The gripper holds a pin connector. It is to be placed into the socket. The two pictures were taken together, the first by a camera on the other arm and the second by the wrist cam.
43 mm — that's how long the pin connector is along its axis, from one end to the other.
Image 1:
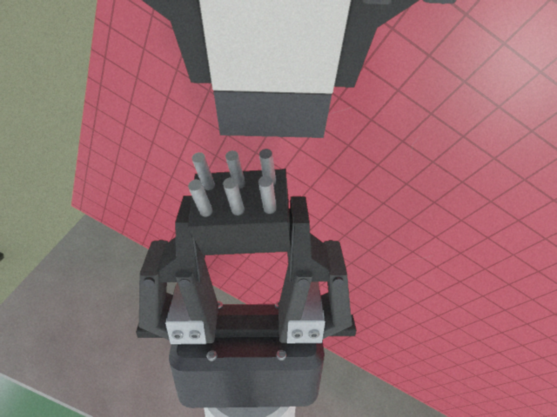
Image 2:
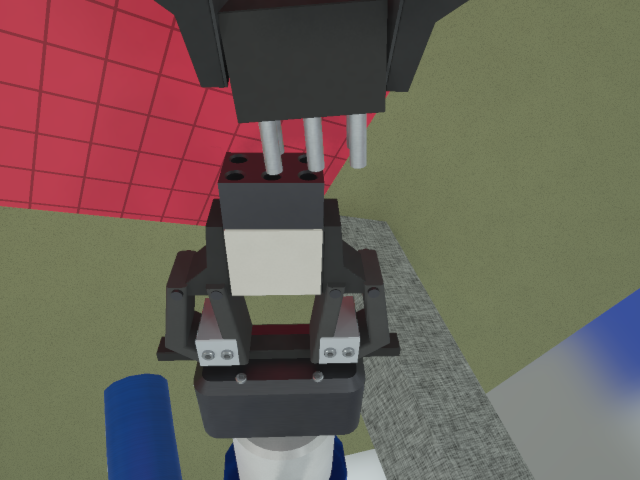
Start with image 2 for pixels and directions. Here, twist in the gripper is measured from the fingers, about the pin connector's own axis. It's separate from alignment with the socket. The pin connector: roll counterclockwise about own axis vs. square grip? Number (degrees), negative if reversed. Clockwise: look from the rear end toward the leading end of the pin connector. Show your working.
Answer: Across its leading end, its midline runs from x=270, y=161 to x=361, y=154
Square in the fingers, that would run from x=270, y=161 to x=361, y=154
So it's rolled about 0°
So: 0

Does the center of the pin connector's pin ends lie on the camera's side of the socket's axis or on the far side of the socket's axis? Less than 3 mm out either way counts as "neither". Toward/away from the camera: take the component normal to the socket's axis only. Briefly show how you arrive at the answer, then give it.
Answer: Image 2: leading end at x=315, y=158, socket at x=272, y=166
Image 1: leading end at x=230, y=169, socket at x=272, y=112
Let g be the gap along the axis, d the offset away from image 2's camera, and s the offset to the right in image 2
s ≈ 13.7 mm
In image 2 it looks 2.2 mm out along the axis: 0.89 g + 0.46 d - 0.02 s = 2.2
In image 1 it looks 19.3 mm out along the axis: 0.71 g - 0.7 d - 0.01 s = 19.3
Solving: g = 11.2 mm, d = -16.4 mm
So: camera's side

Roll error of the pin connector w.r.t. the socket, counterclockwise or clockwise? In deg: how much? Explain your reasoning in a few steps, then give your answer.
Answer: Across its leading end, its midline runs from x=270, y=161 to x=361, y=154
Matched to the socket, that would run from x=270, y=162 to x=361, y=154
So it's rolled about 1° clockwise
So: clockwise, 1 deg

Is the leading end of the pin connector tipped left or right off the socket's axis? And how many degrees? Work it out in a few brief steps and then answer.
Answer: Leading end at x=315, y=158
30 mm back along its center line: x=306, y=51
If it were straight, that would be at x=318, y=51
The difference has a component of 11.3 px left
At about 3.91 px/mm, that's 11.3 / 3.91 = 2.9 mm
Its rear end leans asin(2.9 / 30) = 6° that way, so its leading end points right
So: right, 6 deg

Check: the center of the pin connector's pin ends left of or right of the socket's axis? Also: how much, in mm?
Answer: right, 13.7 mm

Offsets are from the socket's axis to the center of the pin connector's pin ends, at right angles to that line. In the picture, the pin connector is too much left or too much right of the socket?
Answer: Too much right

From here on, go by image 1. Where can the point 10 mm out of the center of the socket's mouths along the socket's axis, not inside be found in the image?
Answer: x=272, y=132

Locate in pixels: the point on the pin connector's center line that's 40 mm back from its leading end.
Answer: x=246, y=225

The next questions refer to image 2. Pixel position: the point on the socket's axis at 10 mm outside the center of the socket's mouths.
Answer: x=271, y=139

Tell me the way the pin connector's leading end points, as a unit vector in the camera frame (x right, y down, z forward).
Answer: [0.07, 0.79, 0.60]

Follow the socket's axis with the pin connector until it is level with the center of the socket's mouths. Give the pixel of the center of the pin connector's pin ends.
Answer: x=315, y=190

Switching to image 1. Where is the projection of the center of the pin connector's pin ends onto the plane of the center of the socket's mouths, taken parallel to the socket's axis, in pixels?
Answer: x=228, y=147

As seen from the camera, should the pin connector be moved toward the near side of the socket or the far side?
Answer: far

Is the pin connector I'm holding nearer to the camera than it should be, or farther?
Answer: It's nearer than it should be.

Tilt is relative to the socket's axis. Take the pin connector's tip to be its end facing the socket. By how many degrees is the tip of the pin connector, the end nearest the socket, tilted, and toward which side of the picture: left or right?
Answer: 6° to the left

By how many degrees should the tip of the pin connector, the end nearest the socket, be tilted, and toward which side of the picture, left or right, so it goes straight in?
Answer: 6° to the right
